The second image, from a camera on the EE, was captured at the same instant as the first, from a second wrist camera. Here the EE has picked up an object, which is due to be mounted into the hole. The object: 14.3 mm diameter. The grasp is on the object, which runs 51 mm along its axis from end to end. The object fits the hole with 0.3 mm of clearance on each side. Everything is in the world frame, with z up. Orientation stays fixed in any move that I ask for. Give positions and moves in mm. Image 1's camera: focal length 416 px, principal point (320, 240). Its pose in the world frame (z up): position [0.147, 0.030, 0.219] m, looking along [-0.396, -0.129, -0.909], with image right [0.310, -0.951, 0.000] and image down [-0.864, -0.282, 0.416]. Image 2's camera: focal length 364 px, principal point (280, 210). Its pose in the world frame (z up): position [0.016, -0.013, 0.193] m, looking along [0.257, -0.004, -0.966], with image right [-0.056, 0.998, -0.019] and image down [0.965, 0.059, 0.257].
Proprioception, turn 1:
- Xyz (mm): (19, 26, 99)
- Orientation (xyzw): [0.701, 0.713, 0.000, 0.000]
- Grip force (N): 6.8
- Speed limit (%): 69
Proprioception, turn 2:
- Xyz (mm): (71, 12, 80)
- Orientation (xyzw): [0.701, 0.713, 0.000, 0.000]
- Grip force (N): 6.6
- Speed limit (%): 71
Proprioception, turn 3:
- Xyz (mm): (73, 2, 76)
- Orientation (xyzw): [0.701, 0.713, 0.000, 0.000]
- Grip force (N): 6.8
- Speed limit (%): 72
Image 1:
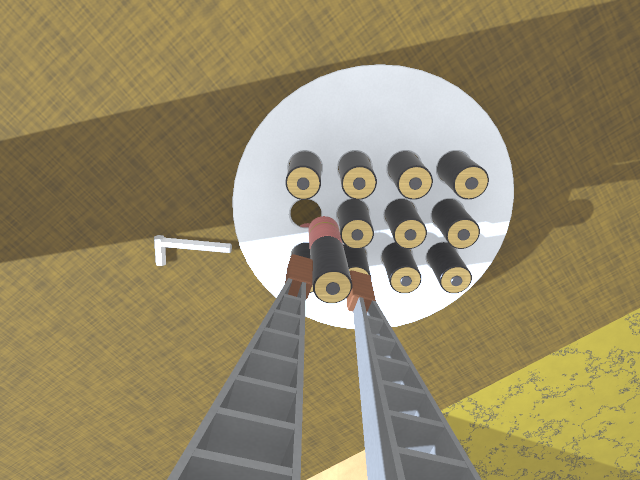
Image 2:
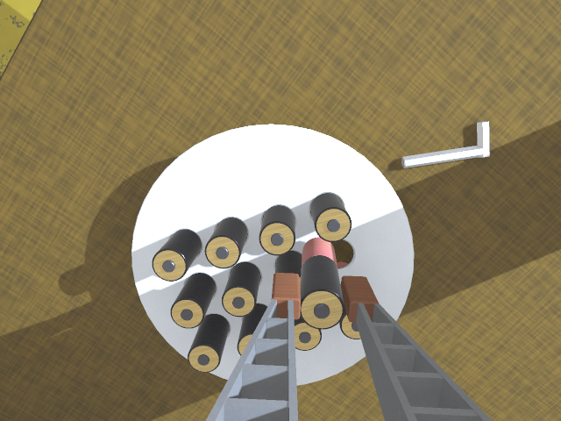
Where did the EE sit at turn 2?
(71, 12, 80)
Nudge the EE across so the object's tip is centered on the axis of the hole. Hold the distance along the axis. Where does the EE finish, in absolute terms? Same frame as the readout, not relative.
(76, 12, 76)
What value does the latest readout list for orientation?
[0.701, 0.713, 0.000, 0.000]
